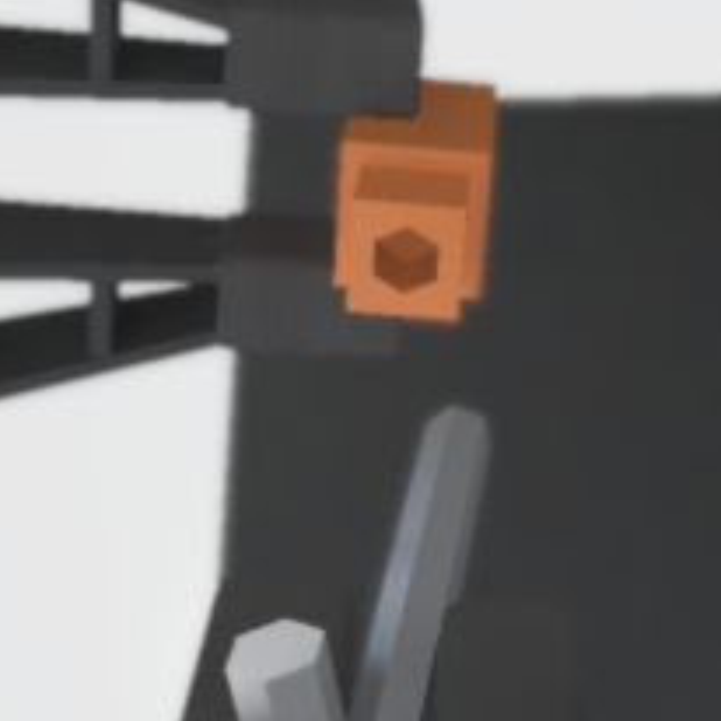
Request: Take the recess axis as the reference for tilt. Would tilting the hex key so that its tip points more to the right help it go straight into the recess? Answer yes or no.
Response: no
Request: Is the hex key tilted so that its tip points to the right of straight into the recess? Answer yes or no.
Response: yes
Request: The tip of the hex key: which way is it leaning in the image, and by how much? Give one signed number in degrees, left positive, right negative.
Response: -4°
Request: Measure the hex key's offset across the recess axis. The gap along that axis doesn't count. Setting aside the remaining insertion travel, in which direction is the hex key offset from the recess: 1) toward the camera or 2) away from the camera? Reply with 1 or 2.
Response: 2
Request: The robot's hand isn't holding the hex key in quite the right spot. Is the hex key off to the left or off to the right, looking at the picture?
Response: It's off to the right.
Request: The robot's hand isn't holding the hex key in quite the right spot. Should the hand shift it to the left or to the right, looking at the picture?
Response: It should shift it to the left.
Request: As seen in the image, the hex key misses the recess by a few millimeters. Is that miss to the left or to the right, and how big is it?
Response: To the right, 5 mm
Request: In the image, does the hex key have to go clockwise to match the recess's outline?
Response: Yes.
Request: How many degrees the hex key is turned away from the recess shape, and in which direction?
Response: 13° counterclockwise
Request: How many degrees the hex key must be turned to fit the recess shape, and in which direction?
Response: 13° clockwise
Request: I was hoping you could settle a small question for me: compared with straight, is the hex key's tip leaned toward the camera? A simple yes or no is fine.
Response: Yes
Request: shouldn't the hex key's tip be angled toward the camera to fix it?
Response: no
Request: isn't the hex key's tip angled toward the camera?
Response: yes
